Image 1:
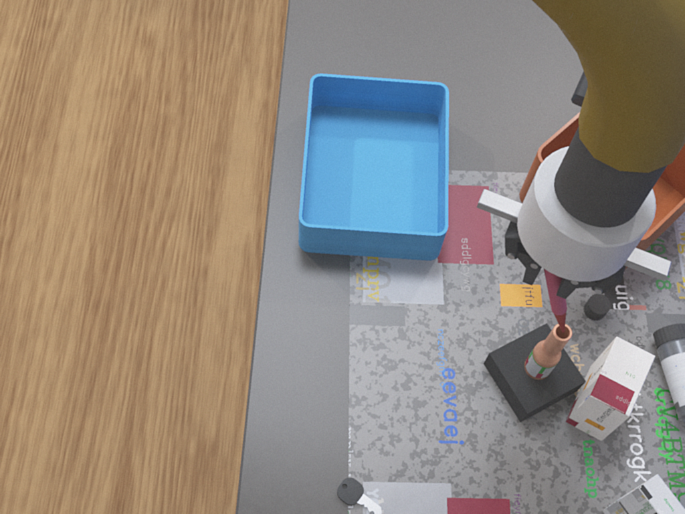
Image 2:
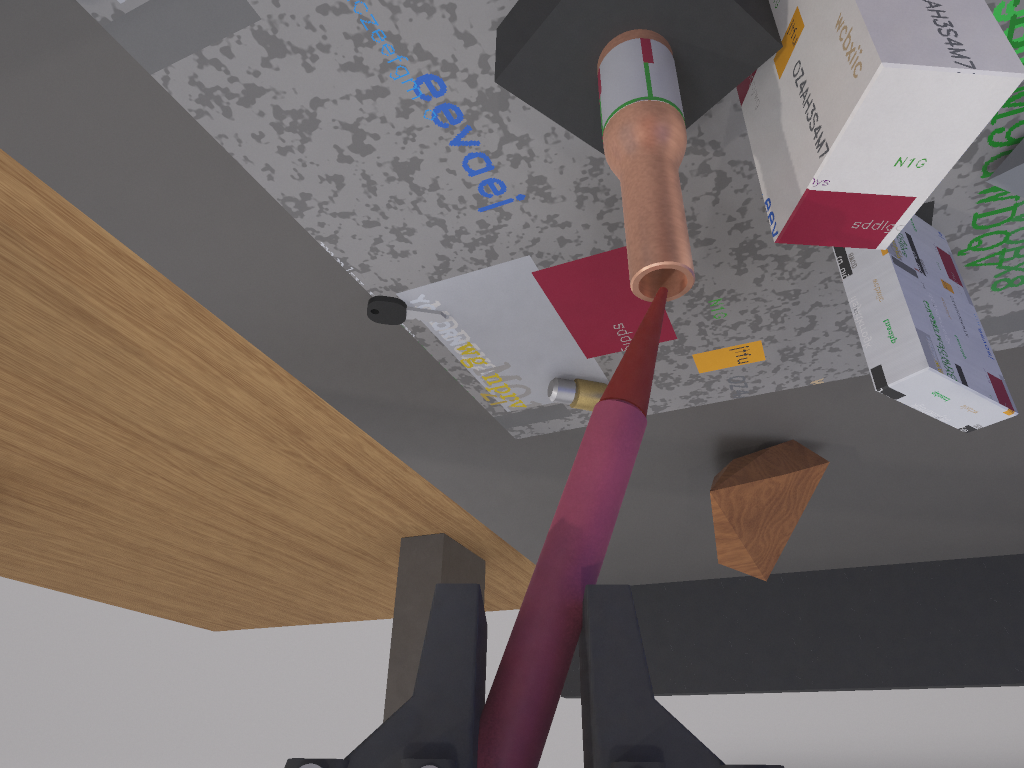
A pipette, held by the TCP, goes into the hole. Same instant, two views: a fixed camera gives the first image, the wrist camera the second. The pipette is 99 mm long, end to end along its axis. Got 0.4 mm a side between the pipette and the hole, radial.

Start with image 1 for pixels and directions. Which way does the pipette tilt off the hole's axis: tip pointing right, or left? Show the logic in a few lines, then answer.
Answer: Tip at (563, 331)
50 mm back along its center line: (556, 295)
If it were straight, that would be at (583, 303)
The difference has a component of 24.1 px left
At about 1.51 px/mm, that's 24.1 / 1.51 = 16.0 mm
Its rear end leans asin(16.0 / 50) = 19° that way, so its tip points right
Answer: right
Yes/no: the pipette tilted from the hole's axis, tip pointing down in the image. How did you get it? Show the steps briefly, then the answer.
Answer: Tip at (563, 331)
50 mm back along its center line: (556, 295)
If it were straight, that would be at (583, 303)
The difference has a component of 9.8 px up in the image
At about 1.42 px/mm, that's 9.8 / 1.42 = 6.9 mm
Its rear end leans asin(6.9 / 50) = 8° that way, so its tip points down in the image
Answer: yes
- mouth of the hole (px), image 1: (562, 332)
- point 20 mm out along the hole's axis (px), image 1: (570, 321)
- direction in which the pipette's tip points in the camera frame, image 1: [0.27, 0.54, 0.80]
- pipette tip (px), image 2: (663, 289)
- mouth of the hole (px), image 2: (662, 284)
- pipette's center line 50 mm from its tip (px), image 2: (591, 498)
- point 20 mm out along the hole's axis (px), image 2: (672, 363)
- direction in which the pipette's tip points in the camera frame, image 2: [0.36, -0.81, 0.47]
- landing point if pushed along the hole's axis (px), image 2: (662, 284)
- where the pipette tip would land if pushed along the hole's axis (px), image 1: (562, 332)
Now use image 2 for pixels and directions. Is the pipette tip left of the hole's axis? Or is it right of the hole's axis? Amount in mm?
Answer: 0.0 mm
